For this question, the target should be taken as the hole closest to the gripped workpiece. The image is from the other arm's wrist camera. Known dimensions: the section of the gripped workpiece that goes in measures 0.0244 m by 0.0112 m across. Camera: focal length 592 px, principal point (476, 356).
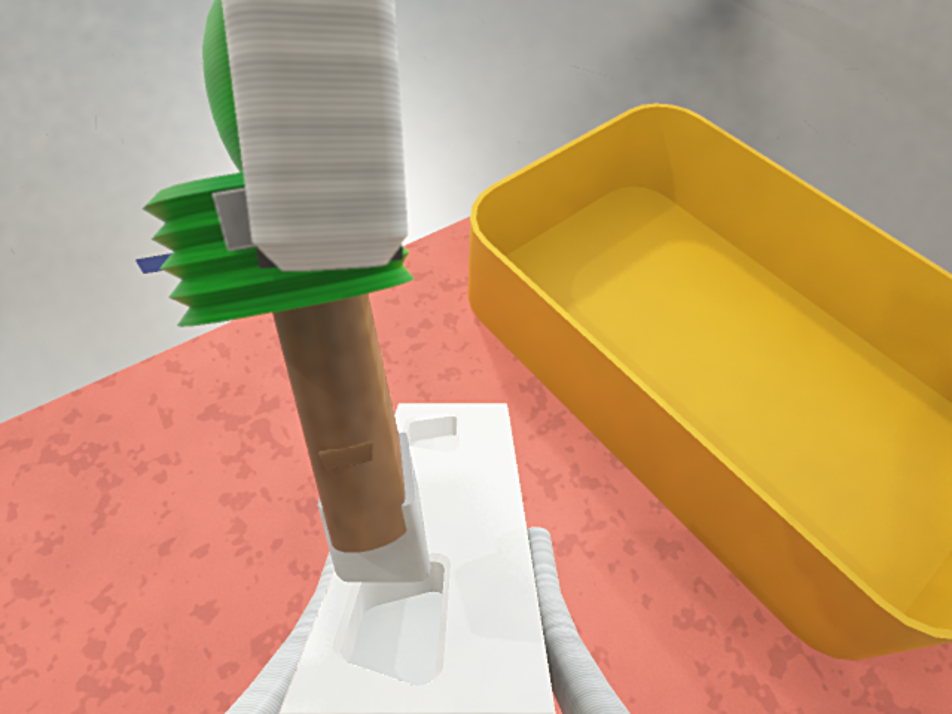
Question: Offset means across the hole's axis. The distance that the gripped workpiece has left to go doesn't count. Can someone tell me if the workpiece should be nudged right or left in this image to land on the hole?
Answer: It should be nudged right.

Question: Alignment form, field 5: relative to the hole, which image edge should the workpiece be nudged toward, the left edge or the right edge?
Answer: Right edge

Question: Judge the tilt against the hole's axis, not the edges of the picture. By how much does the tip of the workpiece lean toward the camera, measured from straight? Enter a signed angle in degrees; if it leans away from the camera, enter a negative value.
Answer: 3°

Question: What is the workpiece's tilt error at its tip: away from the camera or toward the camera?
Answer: The tip is off by 3° toward the camera.

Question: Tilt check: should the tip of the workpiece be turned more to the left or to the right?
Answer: left

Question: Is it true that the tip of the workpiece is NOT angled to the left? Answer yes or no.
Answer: yes

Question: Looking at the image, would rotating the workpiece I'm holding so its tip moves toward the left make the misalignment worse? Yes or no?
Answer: No

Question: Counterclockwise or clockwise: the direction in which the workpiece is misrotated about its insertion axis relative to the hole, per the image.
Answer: counterclockwise

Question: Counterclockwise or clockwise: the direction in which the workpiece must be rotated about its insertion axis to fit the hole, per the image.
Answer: clockwise

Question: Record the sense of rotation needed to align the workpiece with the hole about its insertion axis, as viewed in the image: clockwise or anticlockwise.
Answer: clockwise

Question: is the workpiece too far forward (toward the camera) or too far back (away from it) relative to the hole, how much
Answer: too far forward, 4 mm
